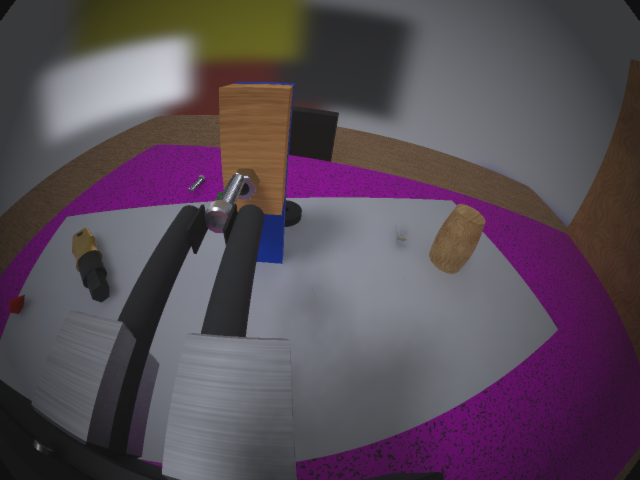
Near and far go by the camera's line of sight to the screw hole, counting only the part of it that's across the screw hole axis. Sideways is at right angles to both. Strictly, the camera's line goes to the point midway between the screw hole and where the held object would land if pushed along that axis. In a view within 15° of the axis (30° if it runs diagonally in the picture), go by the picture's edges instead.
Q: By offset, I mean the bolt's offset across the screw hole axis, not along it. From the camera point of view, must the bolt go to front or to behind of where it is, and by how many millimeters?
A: To behind, 12 mm
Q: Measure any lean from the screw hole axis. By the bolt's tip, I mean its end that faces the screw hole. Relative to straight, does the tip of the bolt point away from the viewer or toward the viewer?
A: away
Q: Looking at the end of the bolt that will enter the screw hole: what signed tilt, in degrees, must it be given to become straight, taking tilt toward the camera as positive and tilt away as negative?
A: 4°
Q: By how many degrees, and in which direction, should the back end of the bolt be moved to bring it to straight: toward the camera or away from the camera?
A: 4°, away from the camera
